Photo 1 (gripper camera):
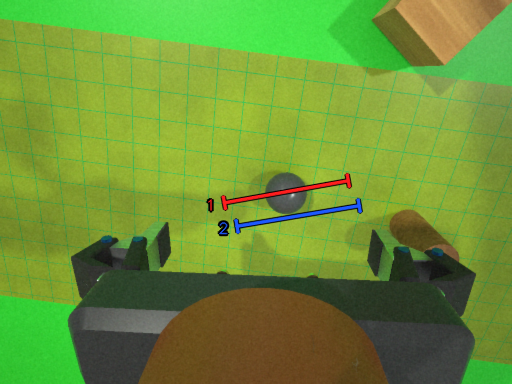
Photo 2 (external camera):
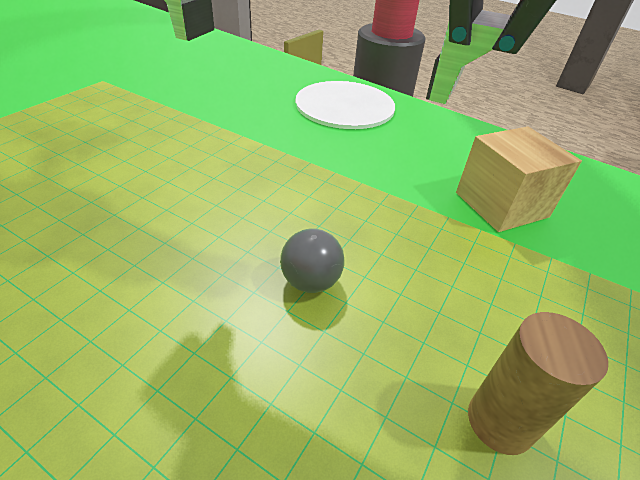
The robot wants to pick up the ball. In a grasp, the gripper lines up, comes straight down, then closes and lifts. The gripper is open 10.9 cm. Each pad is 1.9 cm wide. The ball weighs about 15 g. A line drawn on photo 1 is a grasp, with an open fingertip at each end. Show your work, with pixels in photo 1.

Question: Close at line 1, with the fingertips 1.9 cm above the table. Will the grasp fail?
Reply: Open fingertips: [224, 202] and [348, 180]
Way in: clear.
The fingers overlap it by 1.8 cm from their tips.
Width at the pads: 3.6 cm
Once gripped, the pads press on it head-on.
Weight: about 15 g
Center of mass: [285, 193], 0.2 cm horizontally from the middle of where it's gripped
The pads can hold that.
Answer: No
